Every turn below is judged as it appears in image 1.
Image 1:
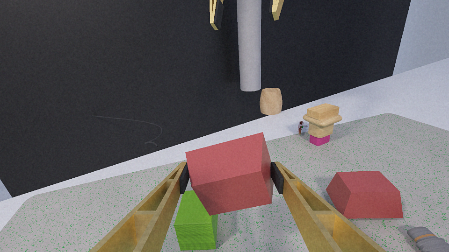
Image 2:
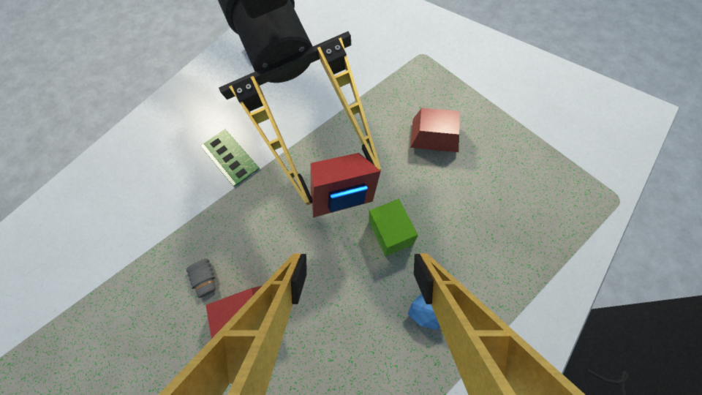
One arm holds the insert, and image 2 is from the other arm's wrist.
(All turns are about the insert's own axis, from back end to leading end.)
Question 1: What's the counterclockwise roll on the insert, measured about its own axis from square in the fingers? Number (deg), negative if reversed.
18
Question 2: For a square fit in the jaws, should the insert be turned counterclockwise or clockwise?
clockwise
